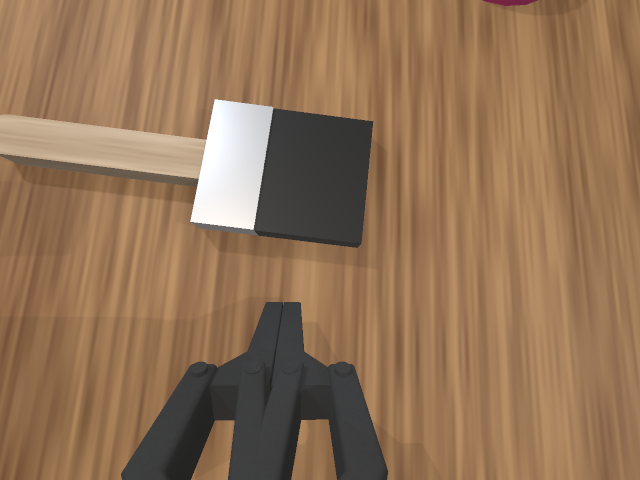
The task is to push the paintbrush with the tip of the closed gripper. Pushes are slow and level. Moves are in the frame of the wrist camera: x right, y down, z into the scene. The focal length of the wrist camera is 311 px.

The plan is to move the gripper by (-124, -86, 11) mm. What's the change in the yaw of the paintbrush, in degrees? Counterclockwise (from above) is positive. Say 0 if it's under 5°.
-12

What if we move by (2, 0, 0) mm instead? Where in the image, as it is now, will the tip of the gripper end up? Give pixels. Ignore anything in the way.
(289, 315)

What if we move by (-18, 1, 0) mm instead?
(240, 318)

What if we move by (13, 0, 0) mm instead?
(314, 315)
